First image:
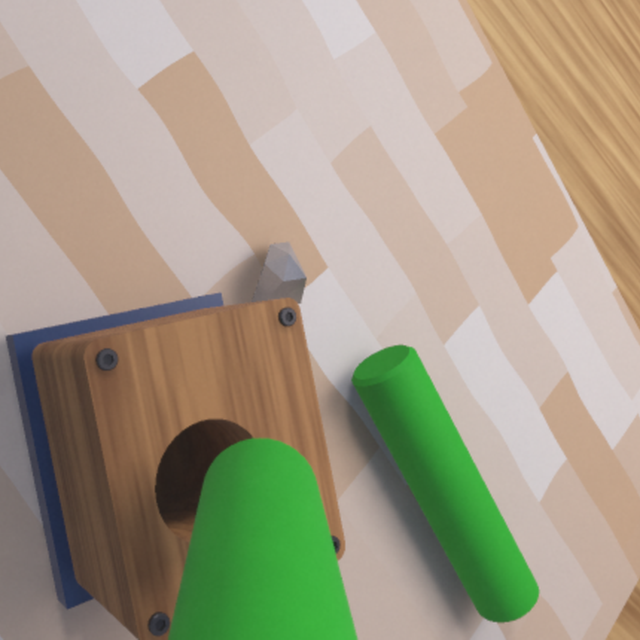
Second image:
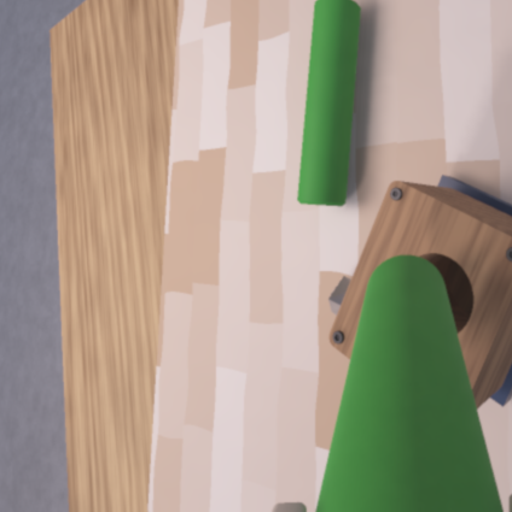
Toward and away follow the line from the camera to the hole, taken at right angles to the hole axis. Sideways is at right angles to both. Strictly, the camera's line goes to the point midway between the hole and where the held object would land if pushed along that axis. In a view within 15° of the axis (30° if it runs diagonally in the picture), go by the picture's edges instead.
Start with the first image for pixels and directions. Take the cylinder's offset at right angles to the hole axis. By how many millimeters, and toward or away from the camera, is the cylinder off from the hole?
4.6 mm away from the camera.
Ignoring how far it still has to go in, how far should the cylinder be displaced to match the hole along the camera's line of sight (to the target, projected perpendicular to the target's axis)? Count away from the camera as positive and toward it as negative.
-4.6 mm
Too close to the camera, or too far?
Too far.
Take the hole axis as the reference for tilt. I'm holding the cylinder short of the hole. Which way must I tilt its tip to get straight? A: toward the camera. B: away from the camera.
A
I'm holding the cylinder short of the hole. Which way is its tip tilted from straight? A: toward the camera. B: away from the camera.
B
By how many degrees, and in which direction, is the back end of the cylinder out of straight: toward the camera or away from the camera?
25.9°, toward the camera
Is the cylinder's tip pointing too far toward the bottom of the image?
No
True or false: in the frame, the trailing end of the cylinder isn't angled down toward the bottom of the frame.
False
